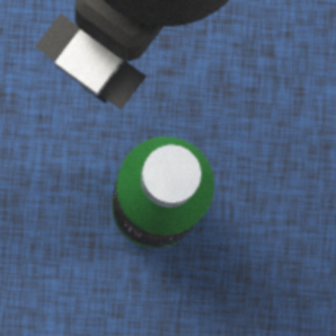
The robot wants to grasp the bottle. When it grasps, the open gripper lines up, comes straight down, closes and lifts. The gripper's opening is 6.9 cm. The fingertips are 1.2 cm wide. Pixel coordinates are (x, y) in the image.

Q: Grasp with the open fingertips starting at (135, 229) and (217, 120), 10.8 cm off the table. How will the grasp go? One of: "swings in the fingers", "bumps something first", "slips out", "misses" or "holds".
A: holds
